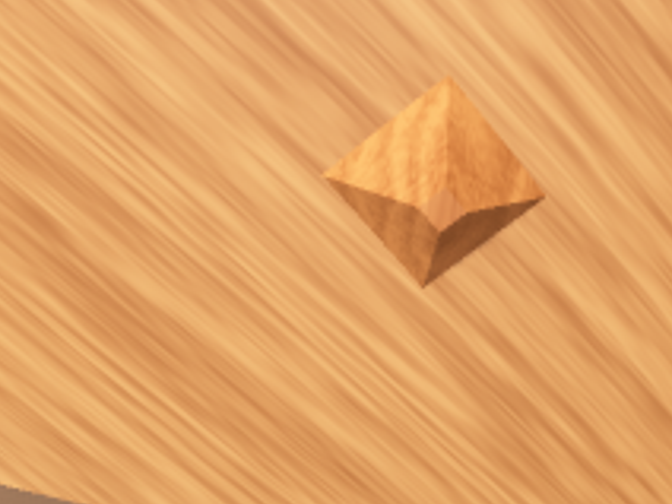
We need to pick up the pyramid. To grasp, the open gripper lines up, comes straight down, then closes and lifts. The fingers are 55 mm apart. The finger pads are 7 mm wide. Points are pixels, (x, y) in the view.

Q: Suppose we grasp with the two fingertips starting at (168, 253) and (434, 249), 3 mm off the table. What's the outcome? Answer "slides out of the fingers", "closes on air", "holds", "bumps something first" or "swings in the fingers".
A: bumps something first
